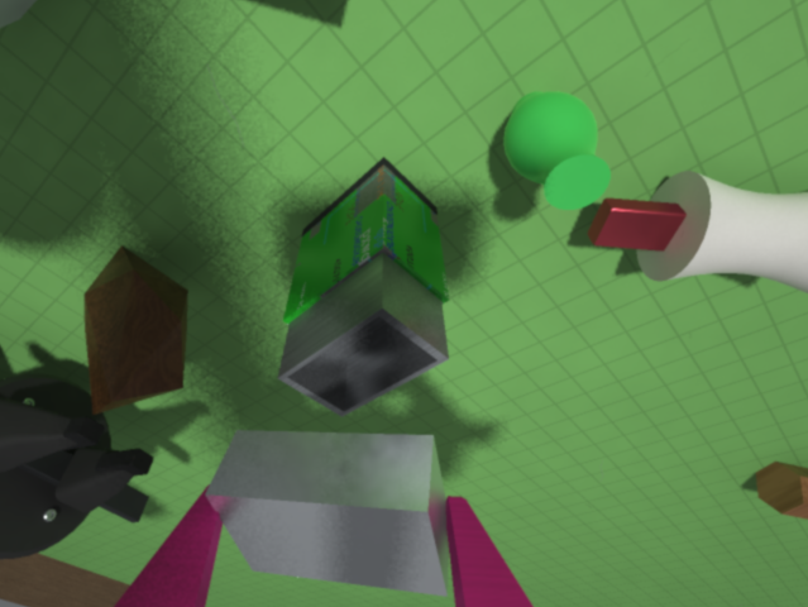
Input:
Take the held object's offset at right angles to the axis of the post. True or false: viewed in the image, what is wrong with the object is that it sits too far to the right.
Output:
False
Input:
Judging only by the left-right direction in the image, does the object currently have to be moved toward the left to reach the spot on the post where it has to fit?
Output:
No
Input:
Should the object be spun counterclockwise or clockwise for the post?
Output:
Counterclockwise
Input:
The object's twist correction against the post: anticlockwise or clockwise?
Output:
The twist correction is anticlockwise.
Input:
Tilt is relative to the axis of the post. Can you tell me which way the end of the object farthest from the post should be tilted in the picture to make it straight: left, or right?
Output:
Right
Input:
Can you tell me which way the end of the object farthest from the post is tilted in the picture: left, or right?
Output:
Left
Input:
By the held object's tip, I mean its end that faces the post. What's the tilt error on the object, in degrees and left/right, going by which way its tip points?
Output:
9° right
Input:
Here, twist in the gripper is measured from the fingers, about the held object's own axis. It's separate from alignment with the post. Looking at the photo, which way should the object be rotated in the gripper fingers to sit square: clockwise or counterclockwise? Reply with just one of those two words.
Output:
clockwise
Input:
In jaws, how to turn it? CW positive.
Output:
+16°
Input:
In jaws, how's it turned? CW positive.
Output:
-16°
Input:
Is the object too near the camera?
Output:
No
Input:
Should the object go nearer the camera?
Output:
Yes
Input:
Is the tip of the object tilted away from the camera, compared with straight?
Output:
Yes
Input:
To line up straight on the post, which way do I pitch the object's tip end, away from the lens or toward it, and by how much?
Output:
Toward the lens, 6°
